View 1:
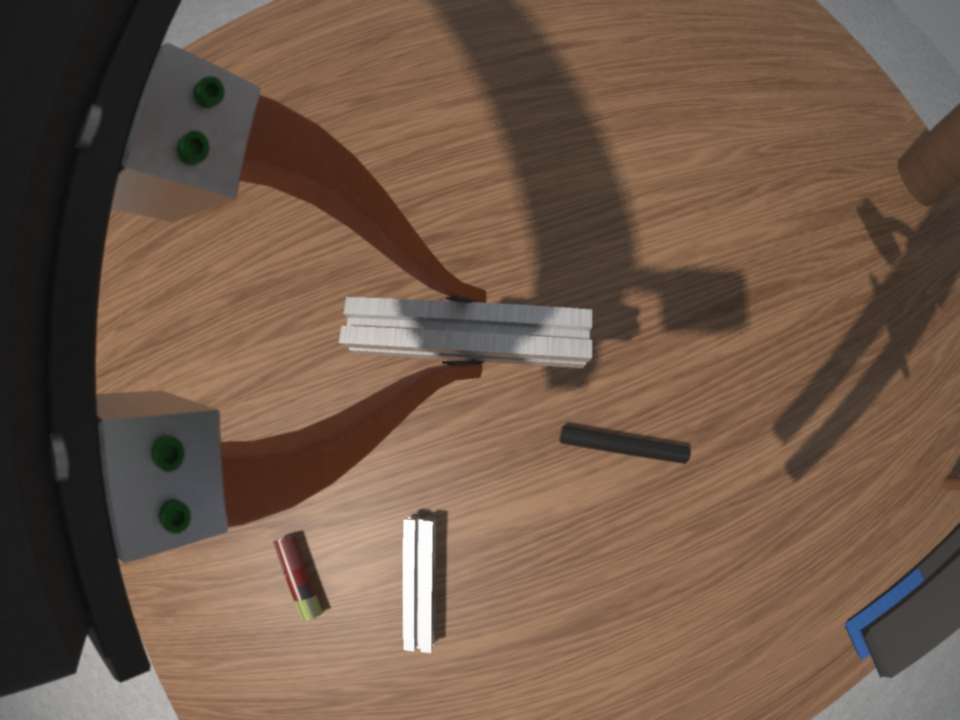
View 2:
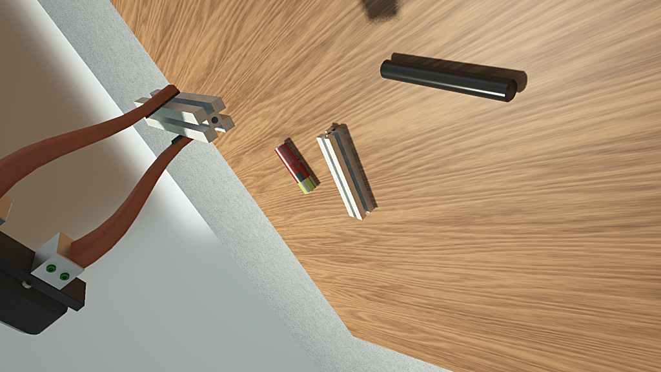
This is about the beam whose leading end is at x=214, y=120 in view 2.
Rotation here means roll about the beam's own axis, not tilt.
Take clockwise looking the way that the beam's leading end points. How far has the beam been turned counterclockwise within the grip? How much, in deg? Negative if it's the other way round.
14
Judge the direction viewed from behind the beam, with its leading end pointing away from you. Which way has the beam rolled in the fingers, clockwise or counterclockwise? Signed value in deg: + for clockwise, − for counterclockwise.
-14
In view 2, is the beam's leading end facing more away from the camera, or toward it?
toward
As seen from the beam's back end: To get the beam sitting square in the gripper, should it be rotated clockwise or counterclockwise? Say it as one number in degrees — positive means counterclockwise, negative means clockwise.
-14
